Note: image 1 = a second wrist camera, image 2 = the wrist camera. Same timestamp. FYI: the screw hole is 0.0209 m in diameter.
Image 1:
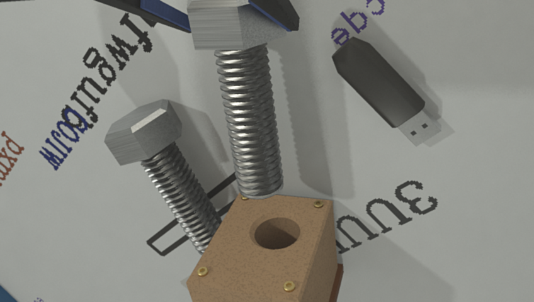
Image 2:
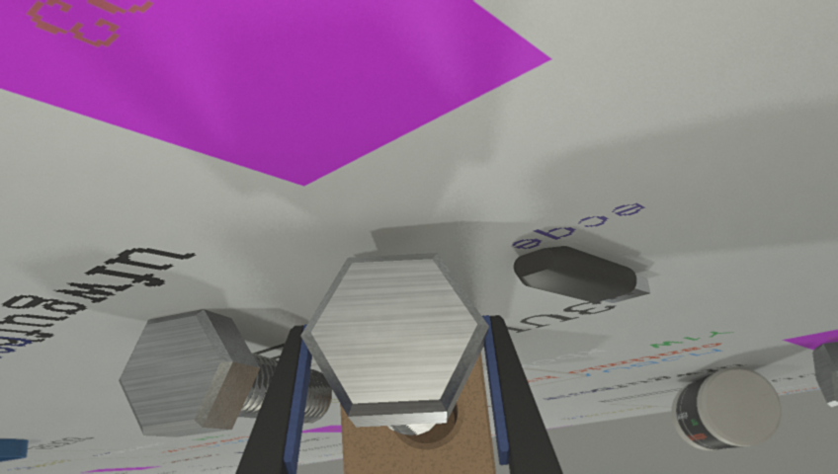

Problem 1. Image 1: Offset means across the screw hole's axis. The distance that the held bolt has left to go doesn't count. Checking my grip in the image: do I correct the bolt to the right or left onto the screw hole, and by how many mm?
Right, 3.4 mm

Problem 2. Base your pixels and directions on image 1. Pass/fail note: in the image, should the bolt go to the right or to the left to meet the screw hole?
To the right

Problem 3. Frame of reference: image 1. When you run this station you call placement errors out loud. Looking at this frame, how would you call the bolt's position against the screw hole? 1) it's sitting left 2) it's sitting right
1

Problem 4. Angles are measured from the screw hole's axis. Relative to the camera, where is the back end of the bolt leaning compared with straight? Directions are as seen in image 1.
Away from the camera

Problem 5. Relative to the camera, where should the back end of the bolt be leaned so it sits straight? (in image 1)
Toward the camera

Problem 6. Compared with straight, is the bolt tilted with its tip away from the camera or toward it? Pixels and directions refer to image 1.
It's tilted with its tip toward the camera.

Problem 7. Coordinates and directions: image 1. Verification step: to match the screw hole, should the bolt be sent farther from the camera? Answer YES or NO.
NO

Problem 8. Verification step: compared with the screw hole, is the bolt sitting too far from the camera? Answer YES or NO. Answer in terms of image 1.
YES

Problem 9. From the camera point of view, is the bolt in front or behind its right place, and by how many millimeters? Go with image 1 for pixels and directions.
Behind, 2.1 mm
